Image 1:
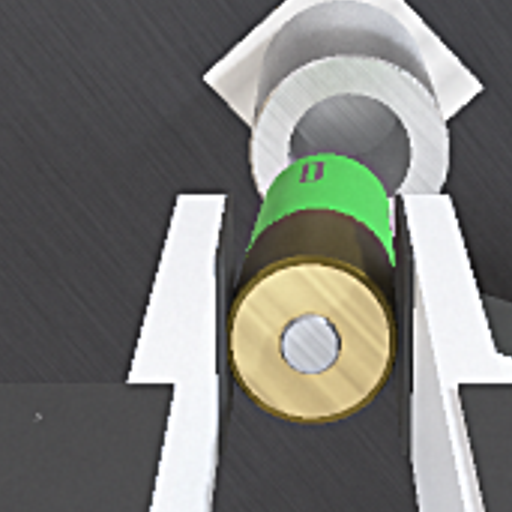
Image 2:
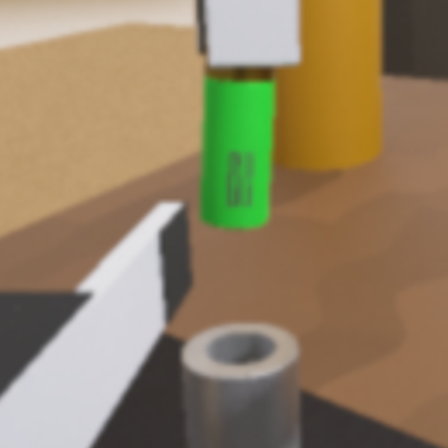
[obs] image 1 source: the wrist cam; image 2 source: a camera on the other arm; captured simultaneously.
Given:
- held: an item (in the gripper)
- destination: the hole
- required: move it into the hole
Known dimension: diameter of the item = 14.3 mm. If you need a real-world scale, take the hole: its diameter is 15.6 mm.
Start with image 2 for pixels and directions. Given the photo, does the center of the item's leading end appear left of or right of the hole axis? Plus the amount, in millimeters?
0 mm

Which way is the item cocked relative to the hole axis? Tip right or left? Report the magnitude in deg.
4 degrees left

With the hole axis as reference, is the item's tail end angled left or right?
right

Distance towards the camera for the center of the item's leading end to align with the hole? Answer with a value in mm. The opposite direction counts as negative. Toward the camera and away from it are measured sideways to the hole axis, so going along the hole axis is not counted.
+3

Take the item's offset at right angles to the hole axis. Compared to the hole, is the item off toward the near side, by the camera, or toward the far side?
Toward the far side, 3 mm.

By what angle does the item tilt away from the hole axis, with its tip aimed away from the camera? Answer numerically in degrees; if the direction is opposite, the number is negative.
-3

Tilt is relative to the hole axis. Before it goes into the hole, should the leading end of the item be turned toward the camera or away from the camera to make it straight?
away
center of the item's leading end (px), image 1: (326, 217)
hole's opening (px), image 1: (349, 153)
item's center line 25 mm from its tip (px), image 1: (319, 270)
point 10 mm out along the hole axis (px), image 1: (351, 174)
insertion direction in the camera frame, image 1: [0.00, -0.26, 0.96]
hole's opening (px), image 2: (241, 347)
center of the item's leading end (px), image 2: (233, 220)
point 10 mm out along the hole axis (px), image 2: (239, 306)
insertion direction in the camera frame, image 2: [-0.02, 0.96, 0.29]
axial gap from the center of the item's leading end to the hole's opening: 28 mm
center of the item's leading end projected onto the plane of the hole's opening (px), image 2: (238, 341)
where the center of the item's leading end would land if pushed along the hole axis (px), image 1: (323, 154)

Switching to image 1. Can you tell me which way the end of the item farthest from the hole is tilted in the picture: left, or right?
Left

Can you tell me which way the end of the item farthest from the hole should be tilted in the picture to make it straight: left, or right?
Right
